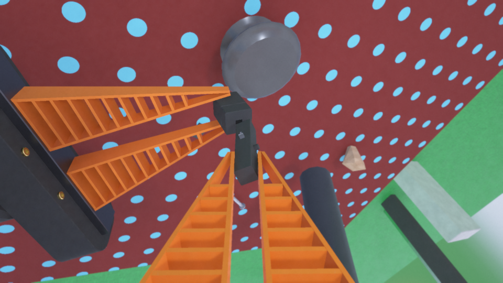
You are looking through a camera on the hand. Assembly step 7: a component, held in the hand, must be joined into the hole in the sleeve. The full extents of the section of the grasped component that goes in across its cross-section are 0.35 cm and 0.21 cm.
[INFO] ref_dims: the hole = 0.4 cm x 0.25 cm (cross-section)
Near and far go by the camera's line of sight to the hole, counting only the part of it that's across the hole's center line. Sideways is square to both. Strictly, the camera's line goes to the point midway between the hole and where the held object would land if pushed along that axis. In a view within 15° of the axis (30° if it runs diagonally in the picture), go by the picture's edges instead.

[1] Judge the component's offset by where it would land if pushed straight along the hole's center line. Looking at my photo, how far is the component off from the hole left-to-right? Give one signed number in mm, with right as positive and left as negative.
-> +3.2 mm
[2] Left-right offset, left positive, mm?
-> -3.2 mm
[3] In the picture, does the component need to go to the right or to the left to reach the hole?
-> It needs to go to the left.
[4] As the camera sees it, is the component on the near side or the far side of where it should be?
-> the far side
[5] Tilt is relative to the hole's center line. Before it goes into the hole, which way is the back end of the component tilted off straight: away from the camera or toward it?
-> The back end is tilted 14° toward the camera.
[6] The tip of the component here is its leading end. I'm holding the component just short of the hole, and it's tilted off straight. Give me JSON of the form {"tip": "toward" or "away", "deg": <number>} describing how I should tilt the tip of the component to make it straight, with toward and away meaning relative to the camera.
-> {"tip": "toward", "deg": 14}
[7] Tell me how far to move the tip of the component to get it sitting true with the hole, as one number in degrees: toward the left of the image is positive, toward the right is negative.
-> 16°
